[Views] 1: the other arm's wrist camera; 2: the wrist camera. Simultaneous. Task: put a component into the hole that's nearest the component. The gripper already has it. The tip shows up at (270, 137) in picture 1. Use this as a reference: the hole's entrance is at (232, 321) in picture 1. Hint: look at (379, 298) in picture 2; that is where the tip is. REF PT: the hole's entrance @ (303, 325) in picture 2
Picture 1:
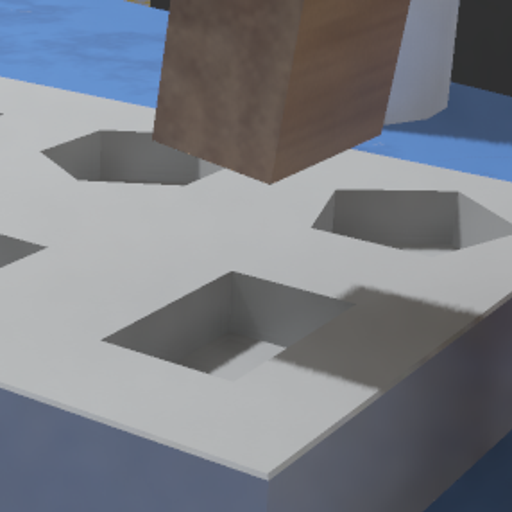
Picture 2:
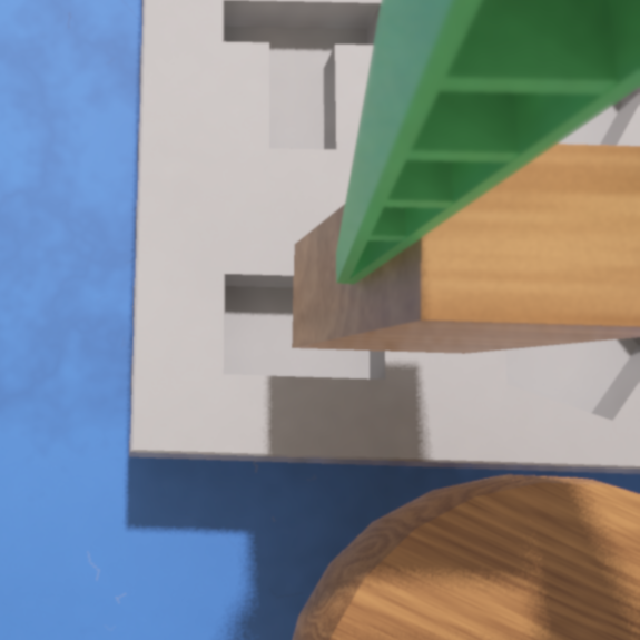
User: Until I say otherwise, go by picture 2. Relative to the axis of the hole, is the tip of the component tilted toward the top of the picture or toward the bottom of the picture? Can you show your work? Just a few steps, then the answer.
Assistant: Tip at (379, 298)
50 mm back along its center line: (497, 259)
If it were straight, that would be at (494, 215)
The difference has a component of 43.3 px toward the bottom of the picture
At about 6.71 px/mm, that's 43.3 / 6.71 = 6.5 mm
Its tail end leans asin(6.5 / 50) = 7° that way, so its tip points toward the top of the picture
Answer: Up
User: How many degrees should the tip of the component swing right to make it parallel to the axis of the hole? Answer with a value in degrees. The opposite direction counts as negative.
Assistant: 0
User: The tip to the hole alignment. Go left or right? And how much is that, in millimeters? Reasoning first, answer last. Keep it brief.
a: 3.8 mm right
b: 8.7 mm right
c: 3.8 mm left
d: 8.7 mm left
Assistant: Tip at (379, 298), hole at (303, 325)
Gap along the axis ≈ 29.0 mm
Pushed straight in, it lands at (339, 327)
Its miss has a component of 35.6 px right
Scale that way ≈ 4.09 px/mm
Offset = 35.6 / 4.09 = 8.7 mm
Answer: d
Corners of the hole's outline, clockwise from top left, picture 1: (99, 340), (231, 270), (356, 303), (233, 381)
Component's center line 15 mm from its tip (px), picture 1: (287, 45)
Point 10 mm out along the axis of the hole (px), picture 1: (235, 264)
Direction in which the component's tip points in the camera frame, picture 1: [-0.13, 0.85, 0.51]
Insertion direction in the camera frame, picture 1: [-0.02, 0.89, 0.46]
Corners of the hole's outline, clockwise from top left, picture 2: (224, 273), (383, 278), (385, 379), (223, 374)
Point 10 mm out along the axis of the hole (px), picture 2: (314, 316)
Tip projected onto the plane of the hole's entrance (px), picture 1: (260, 305)
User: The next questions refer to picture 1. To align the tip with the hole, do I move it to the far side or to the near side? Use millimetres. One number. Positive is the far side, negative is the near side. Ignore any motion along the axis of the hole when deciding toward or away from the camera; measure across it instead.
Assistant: -7.4
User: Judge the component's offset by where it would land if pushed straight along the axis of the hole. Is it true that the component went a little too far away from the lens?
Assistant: Yes
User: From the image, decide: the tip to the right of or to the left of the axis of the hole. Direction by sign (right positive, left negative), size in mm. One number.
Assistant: 4.6
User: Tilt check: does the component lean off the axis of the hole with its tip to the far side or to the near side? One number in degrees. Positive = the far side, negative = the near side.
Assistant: 3
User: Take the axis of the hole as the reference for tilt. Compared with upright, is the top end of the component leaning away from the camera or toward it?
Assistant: toward
